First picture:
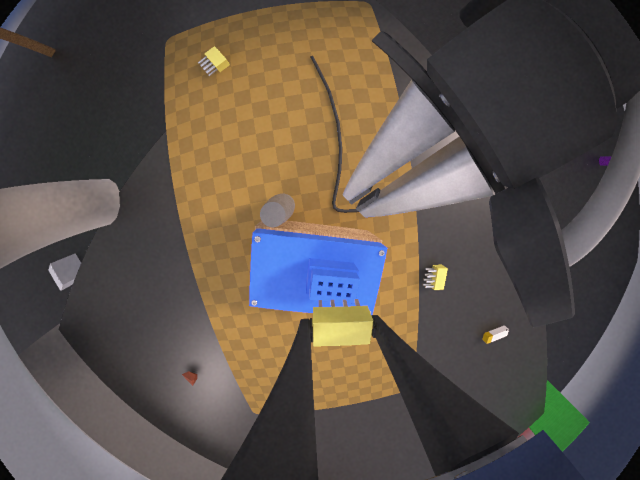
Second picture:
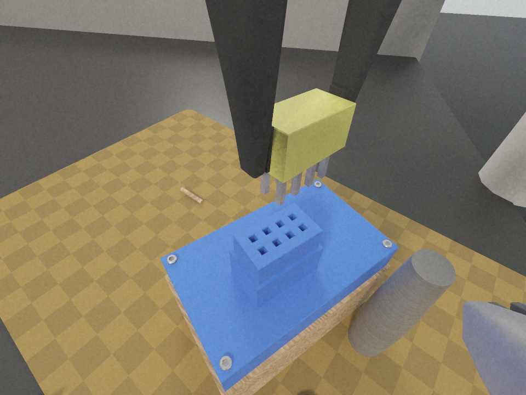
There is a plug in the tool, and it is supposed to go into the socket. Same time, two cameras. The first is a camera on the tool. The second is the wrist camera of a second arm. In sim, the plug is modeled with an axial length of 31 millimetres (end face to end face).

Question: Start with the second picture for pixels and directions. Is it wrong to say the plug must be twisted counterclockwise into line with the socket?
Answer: Yes
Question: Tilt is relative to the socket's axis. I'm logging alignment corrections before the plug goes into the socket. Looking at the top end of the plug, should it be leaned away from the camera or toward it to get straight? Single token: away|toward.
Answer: toward
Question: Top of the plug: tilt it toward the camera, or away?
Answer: Toward
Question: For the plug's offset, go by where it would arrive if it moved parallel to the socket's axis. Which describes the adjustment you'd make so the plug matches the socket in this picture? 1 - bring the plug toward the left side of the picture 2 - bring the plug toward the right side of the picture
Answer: 1
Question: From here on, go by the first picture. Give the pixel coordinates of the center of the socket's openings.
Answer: (334, 289)
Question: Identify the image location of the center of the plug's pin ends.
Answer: (338, 306)
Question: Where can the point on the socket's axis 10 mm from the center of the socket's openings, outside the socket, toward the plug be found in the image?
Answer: (336, 295)
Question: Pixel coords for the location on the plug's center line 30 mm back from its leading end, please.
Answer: (342, 333)
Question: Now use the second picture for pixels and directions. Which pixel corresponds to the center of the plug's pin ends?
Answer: (293, 183)
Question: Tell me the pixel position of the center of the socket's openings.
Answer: (278, 232)
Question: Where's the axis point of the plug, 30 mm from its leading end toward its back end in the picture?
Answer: (304, 110)
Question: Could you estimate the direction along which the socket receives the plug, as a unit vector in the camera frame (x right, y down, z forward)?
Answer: [-0.03, 0.69, 0.73]
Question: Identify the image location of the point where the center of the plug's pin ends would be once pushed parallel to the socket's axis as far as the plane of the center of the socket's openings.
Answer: (286, 234)
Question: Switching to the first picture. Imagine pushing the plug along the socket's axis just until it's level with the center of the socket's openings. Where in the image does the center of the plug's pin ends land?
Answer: (332, 286)
